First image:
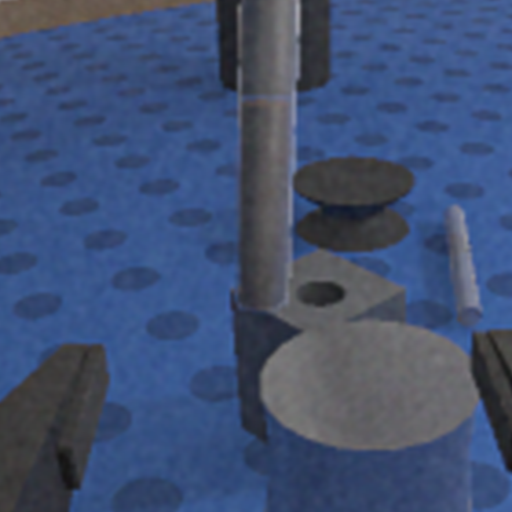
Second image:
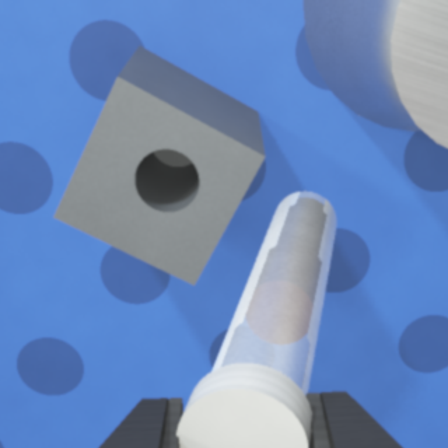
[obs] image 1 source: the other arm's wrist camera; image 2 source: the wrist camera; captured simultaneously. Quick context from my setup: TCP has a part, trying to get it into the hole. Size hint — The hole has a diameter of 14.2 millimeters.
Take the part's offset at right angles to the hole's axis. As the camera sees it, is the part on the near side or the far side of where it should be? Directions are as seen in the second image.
the far side

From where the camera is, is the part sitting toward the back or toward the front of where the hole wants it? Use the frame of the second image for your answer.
back

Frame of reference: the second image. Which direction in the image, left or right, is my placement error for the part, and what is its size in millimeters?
Right, 29.6 mm

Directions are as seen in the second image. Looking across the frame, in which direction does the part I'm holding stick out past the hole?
To the right.

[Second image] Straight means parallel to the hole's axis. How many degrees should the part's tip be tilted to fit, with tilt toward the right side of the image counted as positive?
-10°
